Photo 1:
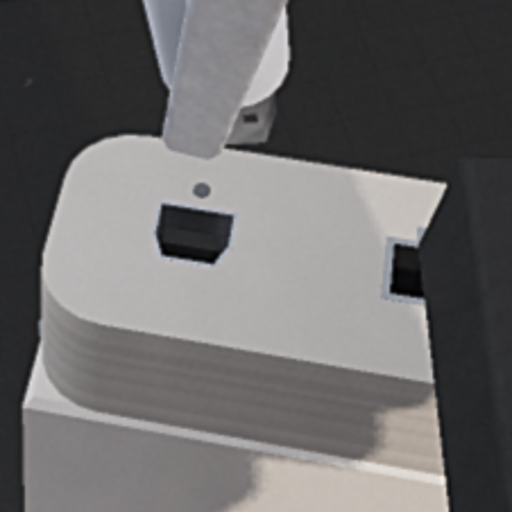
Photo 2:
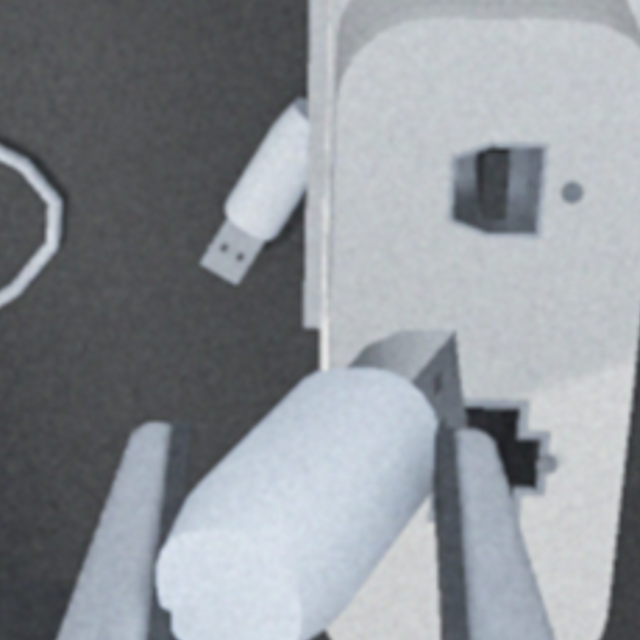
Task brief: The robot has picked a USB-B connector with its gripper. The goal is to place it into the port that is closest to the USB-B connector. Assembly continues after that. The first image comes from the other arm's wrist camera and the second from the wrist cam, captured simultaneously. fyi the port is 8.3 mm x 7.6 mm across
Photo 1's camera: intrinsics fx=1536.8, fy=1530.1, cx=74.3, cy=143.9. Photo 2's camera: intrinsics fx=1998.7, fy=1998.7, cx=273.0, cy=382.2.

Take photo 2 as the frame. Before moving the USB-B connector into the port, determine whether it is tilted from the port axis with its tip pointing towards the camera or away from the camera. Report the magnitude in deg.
10° away
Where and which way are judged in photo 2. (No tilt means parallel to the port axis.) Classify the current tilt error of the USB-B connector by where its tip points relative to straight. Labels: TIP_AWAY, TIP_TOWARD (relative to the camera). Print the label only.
TIP_AWAY
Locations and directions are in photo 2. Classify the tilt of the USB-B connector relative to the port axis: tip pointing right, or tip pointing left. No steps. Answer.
right
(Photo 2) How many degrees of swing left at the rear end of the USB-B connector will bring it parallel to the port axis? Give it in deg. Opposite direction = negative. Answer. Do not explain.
-19
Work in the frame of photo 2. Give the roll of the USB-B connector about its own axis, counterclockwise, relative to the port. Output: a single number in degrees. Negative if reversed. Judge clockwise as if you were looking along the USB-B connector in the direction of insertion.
10
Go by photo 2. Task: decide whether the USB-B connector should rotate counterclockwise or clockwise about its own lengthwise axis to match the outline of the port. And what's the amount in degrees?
10° clockwise
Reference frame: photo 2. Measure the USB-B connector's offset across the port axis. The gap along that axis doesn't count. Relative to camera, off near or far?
Far
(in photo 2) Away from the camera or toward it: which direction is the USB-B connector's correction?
Toward the camera.
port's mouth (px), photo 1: [192, 234]
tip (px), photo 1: [233, 110]
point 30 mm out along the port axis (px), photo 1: [214, 39]
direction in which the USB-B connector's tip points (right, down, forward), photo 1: [0.16, 0.41, 0.90]
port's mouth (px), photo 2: [496, 190]
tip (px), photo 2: [416, 378]
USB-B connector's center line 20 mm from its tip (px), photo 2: [326, 483]
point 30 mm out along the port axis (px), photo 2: [524, 353]
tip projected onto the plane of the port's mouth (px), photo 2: [406, 219]
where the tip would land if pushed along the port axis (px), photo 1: [209, 294]
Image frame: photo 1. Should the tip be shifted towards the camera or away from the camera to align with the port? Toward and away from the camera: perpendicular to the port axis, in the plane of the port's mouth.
away
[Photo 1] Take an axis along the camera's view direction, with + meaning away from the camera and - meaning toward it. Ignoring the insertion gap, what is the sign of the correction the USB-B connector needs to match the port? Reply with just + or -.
+
